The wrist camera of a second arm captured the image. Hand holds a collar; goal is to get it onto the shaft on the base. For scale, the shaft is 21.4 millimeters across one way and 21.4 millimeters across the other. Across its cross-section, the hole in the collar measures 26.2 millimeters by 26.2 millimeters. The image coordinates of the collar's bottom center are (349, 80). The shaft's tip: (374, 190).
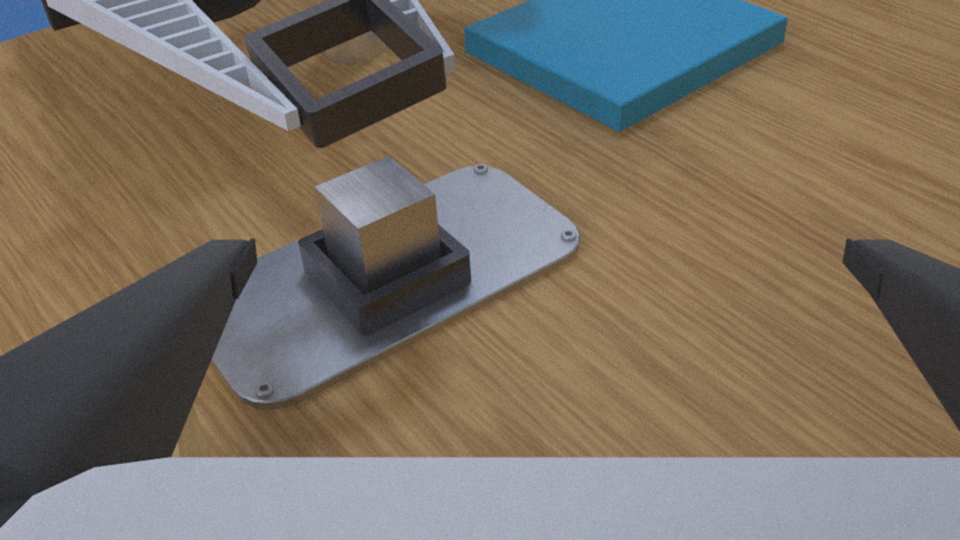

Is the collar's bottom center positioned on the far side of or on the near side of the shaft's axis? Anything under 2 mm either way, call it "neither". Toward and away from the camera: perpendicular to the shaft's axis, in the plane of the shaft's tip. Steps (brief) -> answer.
Bottom at (349, 80), shaft at (374, 190)
Gap along the axis ≈ 28.4 mm
Pushed straight on, it lands at (365, 184)
Its miss has a component of 7.4 px to the far side
Scale that way ≈ 2.35 px/mm
Offset = 7.4 / 2.35 = 3.1 mm
Answer: Far side

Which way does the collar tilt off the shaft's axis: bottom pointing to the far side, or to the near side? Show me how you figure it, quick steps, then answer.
If it were straight, the collar would be seen about 62° from end-on
It's seen about 52° from end-on
Its upper end leans 62 - 52 = 10° to the near side, so its bottom points to the far side
Answer: Far side

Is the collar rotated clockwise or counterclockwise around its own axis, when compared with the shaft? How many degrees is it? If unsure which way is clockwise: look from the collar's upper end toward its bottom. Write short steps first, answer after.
Across its bottom, its midline runs from (284, 110) to (411, 52)
Matched to the shaft, that would run from (285, 112) to (409, 51)
So it's rolled about 2° clockwise
Answer: 2° clockwise

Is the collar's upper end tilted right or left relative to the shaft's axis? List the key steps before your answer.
Bottom at (349, 80)
10 mm back along its center line: (341, 44)
If it were straight, that would be at (343, 39)
The difference has a component of 2.0 px left
At about 4.62 px/mm, that's 2.0 / 4.62 = 0.4 mm
Its upper end leans asin(0.4 / 10) = 2° that way, so its bottom points right
Answer: Left

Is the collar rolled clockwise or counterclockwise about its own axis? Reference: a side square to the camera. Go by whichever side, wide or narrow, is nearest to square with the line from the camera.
Counterclockwise

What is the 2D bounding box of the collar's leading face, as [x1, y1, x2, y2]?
[252, 19, 449, 151]

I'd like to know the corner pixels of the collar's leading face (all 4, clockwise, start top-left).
(252, 72), (376, 19), (449, 88), (318, 151)

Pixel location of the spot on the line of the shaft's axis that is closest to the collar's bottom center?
(358, 86)
